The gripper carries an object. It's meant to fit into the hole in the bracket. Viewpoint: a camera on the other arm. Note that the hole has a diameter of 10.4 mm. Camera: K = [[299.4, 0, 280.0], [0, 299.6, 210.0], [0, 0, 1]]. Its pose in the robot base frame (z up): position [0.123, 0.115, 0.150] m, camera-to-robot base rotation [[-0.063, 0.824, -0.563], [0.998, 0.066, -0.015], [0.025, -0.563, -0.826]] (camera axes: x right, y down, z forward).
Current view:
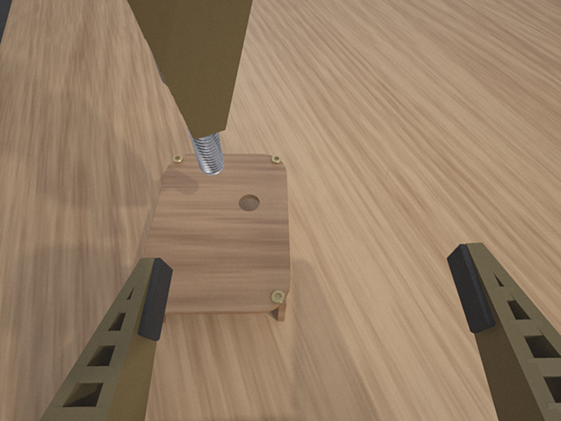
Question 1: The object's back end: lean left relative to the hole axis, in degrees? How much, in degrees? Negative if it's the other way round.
-1
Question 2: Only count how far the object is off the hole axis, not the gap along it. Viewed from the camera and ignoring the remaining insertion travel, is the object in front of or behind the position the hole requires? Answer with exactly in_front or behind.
in_front
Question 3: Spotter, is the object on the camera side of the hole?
Yes
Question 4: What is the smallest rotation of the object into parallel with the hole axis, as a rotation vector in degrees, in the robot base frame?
[3, -8, 0]
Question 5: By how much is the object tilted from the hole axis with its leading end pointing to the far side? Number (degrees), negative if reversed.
8
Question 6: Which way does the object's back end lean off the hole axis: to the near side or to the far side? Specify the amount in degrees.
8 degrees to the near side
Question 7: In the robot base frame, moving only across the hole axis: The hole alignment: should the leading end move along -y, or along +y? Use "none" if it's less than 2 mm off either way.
+y
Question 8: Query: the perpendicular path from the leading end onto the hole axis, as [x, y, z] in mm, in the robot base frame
[-5.7, 12.3, 0.0]
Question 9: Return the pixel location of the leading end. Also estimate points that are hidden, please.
(211, 165)
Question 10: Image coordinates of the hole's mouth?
(249, 202)
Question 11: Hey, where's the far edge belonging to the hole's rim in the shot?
(247, 194)
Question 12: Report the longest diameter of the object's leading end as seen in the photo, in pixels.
24
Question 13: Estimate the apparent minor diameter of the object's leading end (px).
20
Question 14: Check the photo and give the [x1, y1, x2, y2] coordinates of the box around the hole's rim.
[238, 194, 259, 211]
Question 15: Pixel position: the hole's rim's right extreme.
(259, 201)
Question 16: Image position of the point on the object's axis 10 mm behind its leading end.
(208, 149)
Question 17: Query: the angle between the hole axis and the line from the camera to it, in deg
36
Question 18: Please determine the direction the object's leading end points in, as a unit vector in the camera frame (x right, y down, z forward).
[-0.07, 0.44, 0.90]
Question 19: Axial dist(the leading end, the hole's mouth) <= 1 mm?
no
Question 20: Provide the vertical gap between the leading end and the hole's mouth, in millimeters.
31.9
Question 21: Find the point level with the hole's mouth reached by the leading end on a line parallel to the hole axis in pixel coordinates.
(222, 210)
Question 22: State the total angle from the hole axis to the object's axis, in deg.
8
